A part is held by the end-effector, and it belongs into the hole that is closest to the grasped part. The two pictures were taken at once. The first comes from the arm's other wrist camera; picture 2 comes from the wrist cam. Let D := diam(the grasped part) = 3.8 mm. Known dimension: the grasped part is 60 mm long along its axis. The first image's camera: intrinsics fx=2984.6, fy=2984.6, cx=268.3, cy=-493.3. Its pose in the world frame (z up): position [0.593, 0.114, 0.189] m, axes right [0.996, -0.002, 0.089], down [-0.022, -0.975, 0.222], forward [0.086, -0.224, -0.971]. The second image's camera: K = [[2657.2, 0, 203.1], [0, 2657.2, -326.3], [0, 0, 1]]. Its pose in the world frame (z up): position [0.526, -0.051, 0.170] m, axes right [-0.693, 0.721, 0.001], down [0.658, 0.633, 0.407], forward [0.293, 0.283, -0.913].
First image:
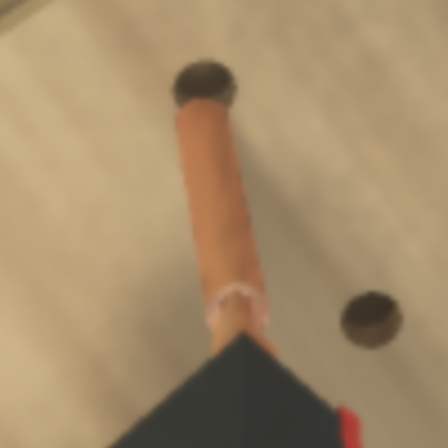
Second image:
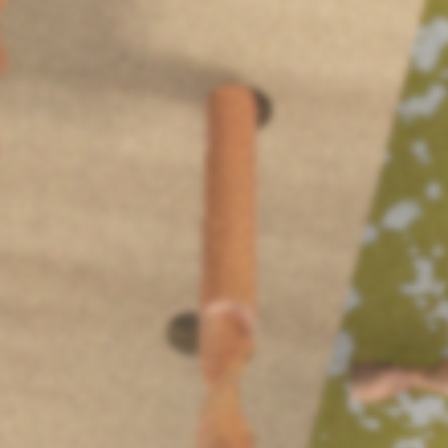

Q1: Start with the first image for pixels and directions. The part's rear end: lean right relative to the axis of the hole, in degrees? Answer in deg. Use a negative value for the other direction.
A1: +1
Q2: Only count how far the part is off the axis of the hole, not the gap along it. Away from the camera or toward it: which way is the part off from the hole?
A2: away
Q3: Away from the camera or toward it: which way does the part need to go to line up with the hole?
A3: toward
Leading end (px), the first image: (201, 121)
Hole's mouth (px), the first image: (204, 89)
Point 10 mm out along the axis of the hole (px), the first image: (215, 153)
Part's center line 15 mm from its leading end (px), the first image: (221, 223)
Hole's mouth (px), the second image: (244, 110)
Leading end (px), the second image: (230, 102)
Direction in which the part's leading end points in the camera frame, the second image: [0.02, -0.41, 0.91]
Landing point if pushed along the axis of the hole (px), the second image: (230, 94)
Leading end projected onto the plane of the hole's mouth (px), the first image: (200, 114)
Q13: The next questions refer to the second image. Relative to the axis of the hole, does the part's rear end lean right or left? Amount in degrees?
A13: 1 deg left
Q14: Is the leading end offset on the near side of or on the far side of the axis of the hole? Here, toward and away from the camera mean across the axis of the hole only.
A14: Near side
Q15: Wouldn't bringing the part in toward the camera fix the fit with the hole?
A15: No
